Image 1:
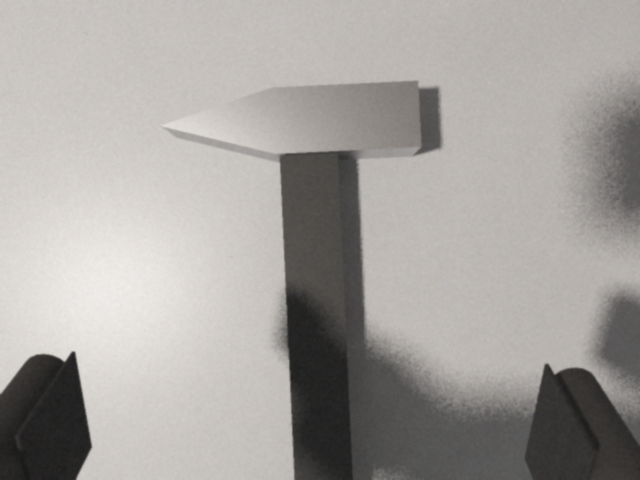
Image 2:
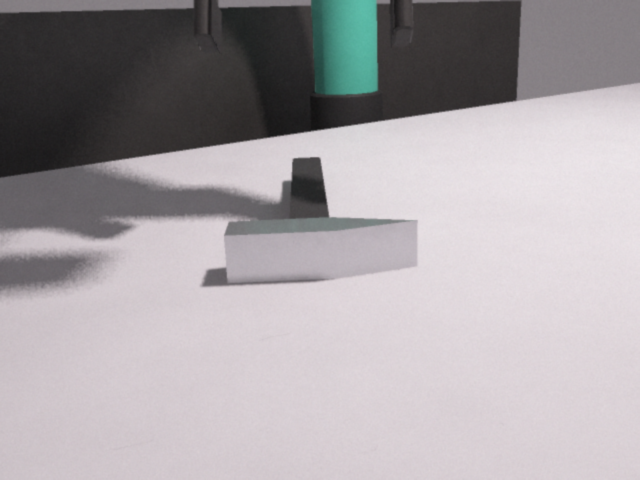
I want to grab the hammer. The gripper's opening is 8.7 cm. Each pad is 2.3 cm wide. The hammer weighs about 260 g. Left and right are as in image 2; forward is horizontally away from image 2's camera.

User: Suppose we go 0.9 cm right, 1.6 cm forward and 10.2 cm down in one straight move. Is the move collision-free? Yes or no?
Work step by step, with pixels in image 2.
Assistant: Path of the gripper's tip: (303, 41) to (327, 228)
Height above the table: 9.5 cm to -0.7 cm
After 9.3 cm, a finger hits the table at (250, 215).
Answer: No
